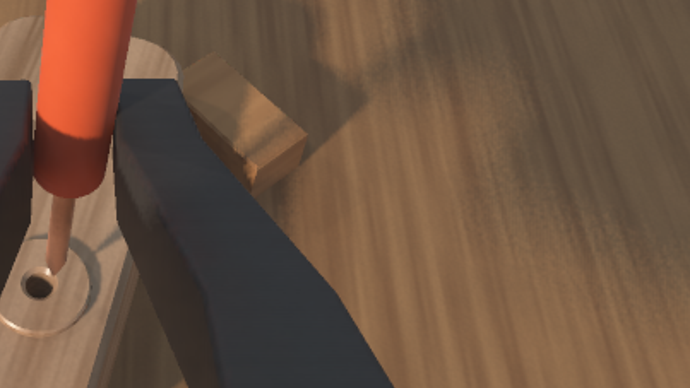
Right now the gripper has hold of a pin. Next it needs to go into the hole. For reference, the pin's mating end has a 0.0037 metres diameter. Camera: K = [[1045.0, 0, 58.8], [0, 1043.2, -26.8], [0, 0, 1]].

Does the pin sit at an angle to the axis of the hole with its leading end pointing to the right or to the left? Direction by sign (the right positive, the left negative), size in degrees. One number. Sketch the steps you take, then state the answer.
Leading end at [53, 274]
50 mm back along its center line: [77, 99]
If it were straight, that would be at [58, 99]
The difference has a component of 20.0 px to the right
At about 7.11 px/mm, that's 20.0 / 7.11 = 2.8 mm
Its back end leans asin(2.8 / 50) = 3° that way, so its leading end points to the left
Answer: -3

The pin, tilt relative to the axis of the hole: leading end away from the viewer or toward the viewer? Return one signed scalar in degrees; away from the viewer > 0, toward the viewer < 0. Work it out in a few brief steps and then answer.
Leading end at [53, 274]
50 mm back along its center line: [77, 99]
If it were straight, that would be at [58, 99]
The difference has a component of 0.5 px away from the viewer
At about 5.66 px/mm, that's 0.5 / 5.66 = 0.1 mm
Its back end leans asin(0.1 / 50) = 0° that way
Answer: 0

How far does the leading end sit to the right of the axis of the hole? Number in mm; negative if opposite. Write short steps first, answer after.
Leading end at [53, 274], hole at [39, 283]
Gap along the axis ≈ 3.2 mm
Pushed straight in, it lands at [53, 283]
Its miss has a component of 14.2 px to the right
Scale that way ≈ 5.65 px/mm
Offset = 14.2 / 5.65 = 2.5 mm
Answer: 2.5

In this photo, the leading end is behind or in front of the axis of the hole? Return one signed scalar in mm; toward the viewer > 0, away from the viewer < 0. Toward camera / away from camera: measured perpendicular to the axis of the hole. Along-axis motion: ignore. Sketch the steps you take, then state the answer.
Leading end at [53, 274], hole at [39, 283]
Gap along the axis ≈ 3.2 mm
Pushed straight in, it lands at [53, 283]
Its miss has a component of 0.1 px toward the viewer
Scale that way ≈ 5.2 px/mm
Offset = 0.1 / 5.2 = 0.0 mm
Answer: 0.0

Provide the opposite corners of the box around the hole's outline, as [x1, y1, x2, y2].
[25, 270, 53, 296]

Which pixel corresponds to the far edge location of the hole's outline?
[39, 270]

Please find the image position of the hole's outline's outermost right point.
[53, 283]

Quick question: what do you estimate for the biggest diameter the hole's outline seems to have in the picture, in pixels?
28

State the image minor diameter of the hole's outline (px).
26

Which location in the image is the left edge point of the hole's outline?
[25, 283]

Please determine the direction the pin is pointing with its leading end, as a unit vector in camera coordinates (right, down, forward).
[-0.07, 0.70, 0.71]
